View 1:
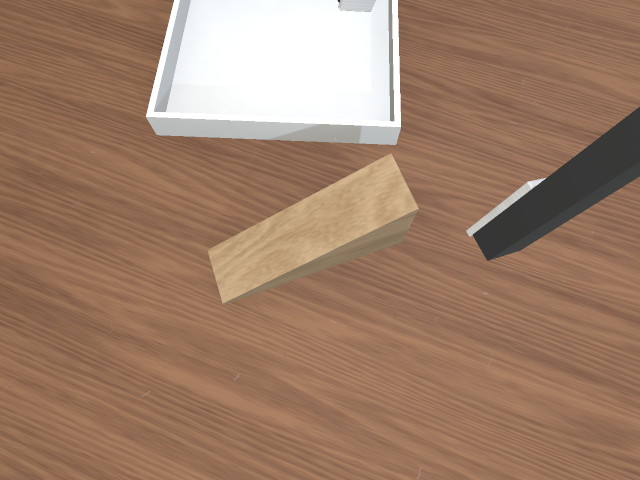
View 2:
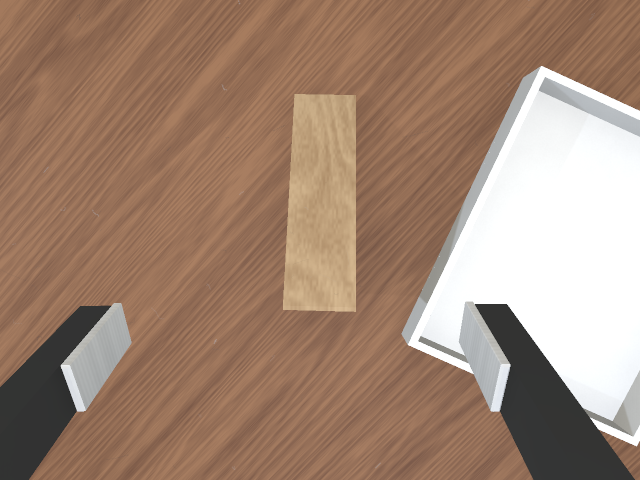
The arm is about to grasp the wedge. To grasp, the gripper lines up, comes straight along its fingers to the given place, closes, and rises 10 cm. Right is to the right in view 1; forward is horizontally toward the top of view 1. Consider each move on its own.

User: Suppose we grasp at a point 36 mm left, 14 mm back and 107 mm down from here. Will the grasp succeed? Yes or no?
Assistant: Yes

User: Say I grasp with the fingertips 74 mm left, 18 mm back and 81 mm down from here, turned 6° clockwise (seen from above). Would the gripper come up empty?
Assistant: Yes

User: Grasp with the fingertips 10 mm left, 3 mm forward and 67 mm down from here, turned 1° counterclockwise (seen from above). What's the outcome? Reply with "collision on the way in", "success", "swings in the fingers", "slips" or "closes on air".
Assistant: closes on air

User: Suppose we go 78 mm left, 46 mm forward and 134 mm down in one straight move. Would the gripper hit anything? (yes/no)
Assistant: yes

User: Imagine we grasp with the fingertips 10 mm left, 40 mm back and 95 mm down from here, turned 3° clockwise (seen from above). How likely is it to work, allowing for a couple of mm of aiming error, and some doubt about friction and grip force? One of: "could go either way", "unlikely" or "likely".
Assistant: unlikely

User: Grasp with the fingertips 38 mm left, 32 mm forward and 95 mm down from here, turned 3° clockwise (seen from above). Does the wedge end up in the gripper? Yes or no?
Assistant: No
